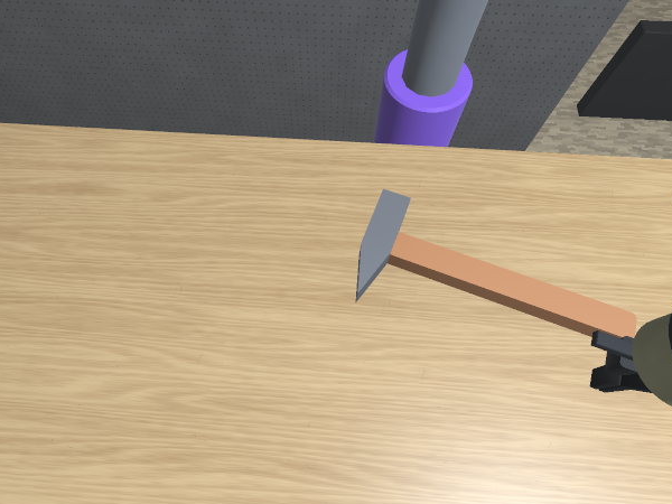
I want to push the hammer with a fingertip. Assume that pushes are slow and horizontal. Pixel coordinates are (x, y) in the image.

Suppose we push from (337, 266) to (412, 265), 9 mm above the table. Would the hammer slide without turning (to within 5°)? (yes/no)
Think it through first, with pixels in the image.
In the image, it goes mostly right.
The center of mass is at (394, 243).
The push's line passes below the center of mass.
Pushing right, below the center of mass, turns it counterclockwise.
Answer: no
